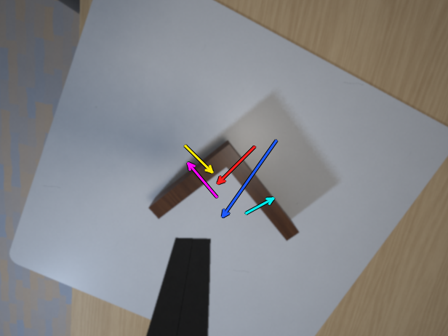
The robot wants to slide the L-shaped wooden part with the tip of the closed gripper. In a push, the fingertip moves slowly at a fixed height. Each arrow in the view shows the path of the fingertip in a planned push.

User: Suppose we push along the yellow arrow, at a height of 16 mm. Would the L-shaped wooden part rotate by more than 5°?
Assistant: No
